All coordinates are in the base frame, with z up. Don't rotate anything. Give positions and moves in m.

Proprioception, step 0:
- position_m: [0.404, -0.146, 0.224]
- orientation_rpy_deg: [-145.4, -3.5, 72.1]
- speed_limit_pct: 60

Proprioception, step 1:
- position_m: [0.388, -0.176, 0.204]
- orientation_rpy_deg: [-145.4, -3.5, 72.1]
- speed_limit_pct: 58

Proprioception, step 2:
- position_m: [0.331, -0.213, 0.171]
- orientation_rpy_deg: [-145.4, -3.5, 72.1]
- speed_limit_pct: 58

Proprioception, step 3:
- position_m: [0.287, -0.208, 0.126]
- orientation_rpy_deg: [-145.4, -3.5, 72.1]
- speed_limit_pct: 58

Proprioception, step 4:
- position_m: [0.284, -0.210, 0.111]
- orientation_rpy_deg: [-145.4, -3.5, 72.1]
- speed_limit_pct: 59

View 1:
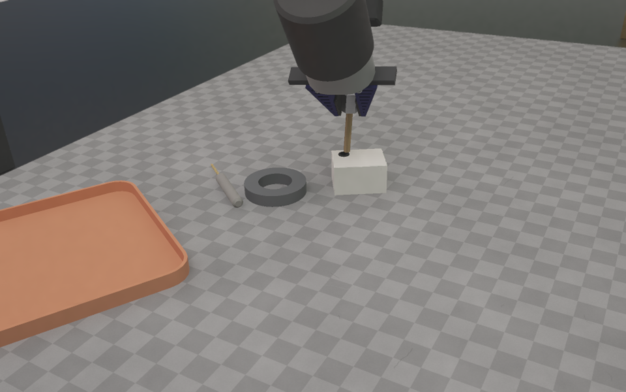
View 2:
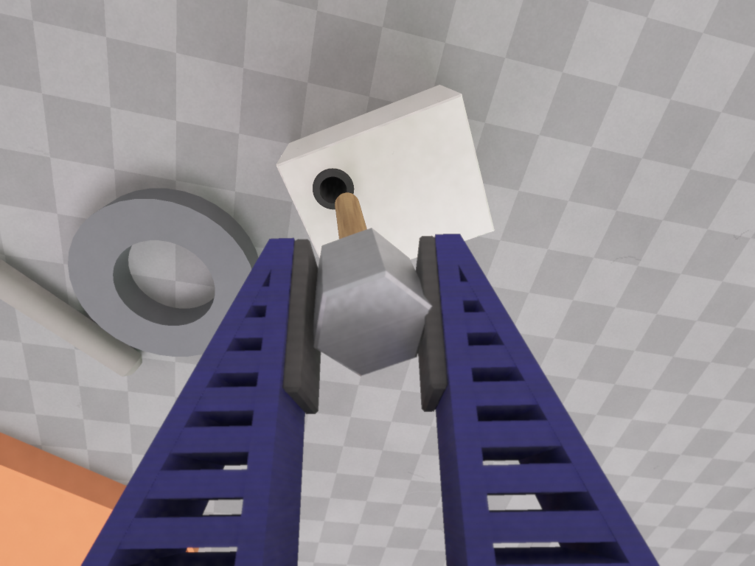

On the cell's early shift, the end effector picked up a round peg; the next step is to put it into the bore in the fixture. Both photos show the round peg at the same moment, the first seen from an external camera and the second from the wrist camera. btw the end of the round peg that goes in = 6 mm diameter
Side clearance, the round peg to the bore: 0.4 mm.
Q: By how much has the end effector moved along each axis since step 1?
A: [-0.104, -0.034, -0.093]
